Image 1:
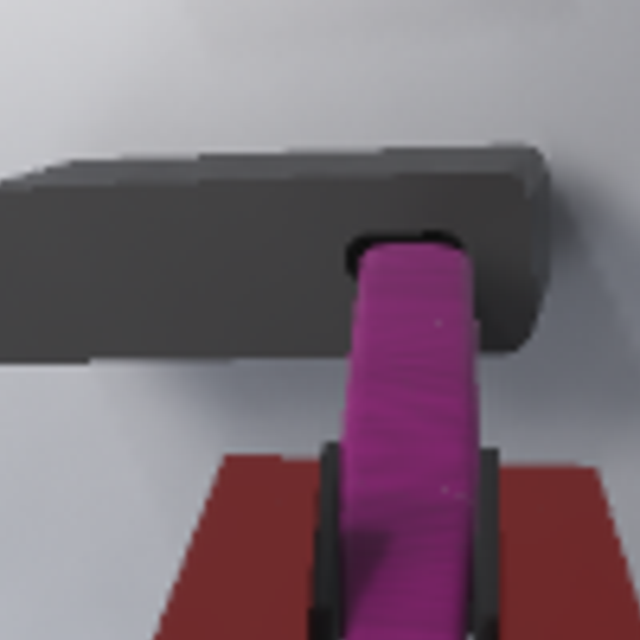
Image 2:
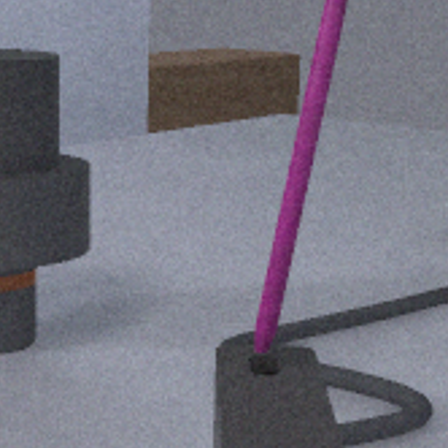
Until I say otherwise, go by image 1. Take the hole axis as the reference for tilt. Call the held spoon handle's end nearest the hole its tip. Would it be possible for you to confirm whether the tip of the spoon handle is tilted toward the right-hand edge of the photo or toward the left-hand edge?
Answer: It is tilted toward the left-hand edge.

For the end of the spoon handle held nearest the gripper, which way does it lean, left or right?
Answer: right

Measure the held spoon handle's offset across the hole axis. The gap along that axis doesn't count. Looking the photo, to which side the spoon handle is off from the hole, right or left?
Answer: Right

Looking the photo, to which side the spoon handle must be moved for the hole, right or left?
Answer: Left

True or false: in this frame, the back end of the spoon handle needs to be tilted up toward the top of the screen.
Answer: True
